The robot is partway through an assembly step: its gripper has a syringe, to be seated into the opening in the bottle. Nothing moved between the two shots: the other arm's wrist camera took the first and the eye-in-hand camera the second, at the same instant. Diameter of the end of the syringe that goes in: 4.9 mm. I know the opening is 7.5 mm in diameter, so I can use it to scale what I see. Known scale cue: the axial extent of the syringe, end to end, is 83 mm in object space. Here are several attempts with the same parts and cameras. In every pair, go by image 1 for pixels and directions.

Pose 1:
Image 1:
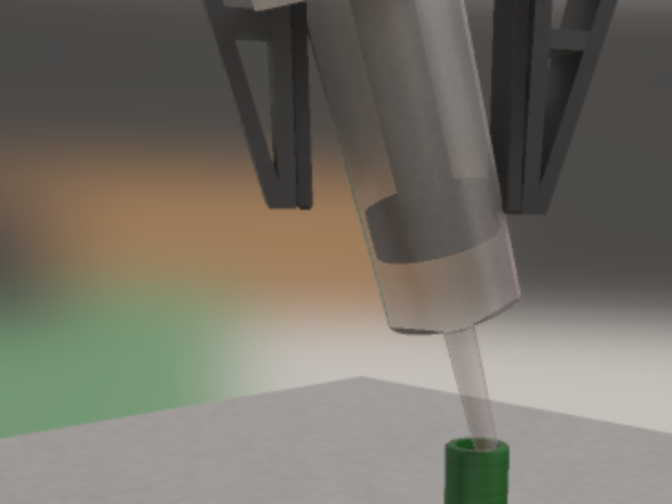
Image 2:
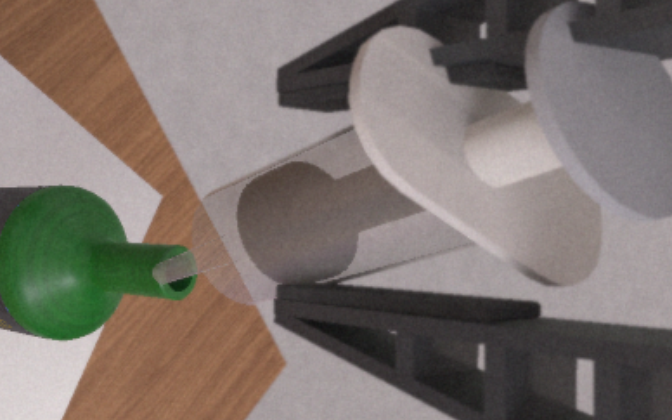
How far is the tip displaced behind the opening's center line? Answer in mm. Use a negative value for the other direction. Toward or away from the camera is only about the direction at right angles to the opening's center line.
-6
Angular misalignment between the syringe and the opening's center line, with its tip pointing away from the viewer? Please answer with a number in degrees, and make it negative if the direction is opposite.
12

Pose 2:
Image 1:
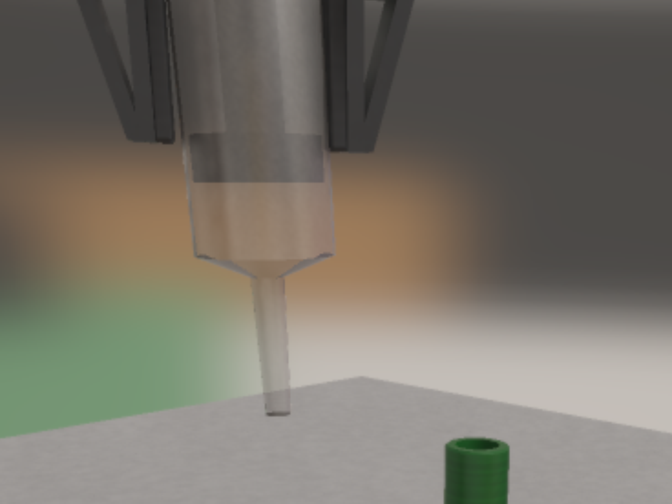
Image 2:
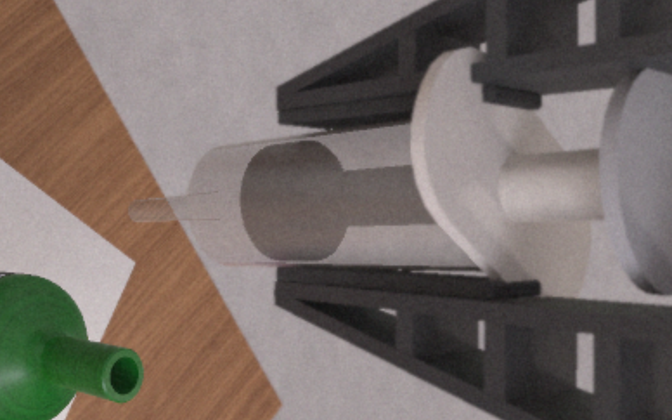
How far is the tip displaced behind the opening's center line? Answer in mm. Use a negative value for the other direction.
-8
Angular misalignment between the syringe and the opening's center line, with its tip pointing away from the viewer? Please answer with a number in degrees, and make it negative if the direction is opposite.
0

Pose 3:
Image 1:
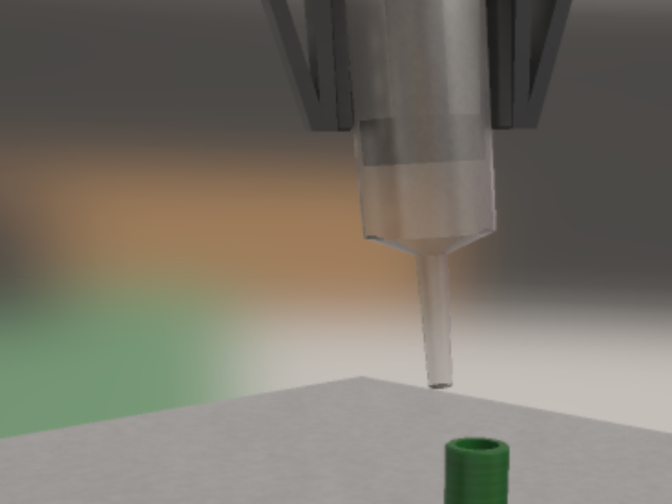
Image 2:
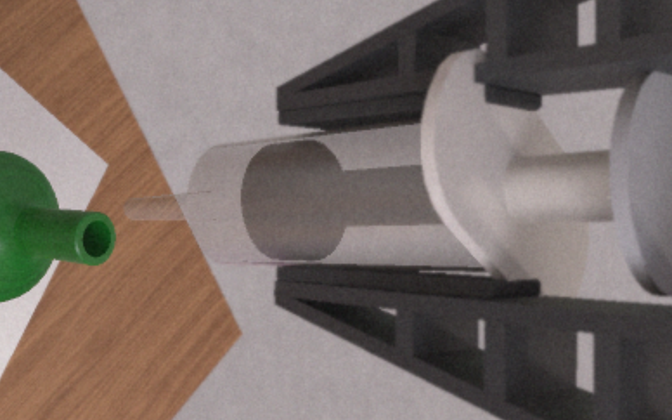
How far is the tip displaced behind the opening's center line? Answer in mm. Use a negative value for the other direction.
-2
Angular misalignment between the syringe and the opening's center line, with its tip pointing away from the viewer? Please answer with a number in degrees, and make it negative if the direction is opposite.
1

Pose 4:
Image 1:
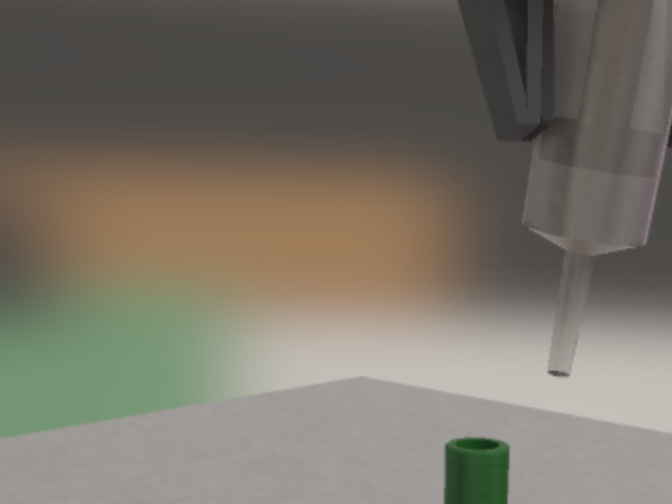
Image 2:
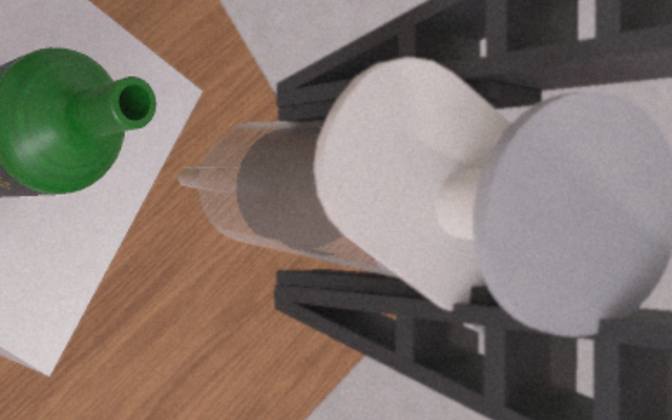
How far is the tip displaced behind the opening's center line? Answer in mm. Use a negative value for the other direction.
10
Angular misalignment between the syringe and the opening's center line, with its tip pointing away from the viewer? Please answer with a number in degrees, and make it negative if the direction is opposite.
5
